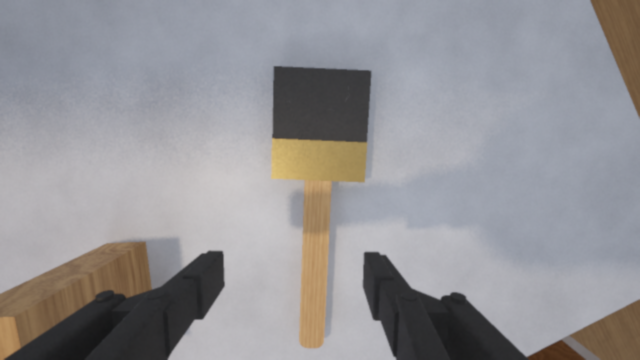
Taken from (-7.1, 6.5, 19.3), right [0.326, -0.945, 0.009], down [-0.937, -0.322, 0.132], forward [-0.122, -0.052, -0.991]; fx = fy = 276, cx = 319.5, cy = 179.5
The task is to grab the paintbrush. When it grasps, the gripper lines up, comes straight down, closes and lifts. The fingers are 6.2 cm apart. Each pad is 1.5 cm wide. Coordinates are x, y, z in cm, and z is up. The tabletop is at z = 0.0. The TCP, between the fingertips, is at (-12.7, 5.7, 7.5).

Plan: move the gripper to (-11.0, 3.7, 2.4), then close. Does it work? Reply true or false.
false

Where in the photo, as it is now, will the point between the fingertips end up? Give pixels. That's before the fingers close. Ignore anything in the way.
(340, 218)

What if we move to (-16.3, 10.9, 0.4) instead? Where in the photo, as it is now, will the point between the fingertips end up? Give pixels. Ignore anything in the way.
(216, 247)

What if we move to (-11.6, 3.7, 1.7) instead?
(336, 223)

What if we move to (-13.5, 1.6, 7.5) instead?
(371, 312)

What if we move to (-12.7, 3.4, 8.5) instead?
(344, 296)
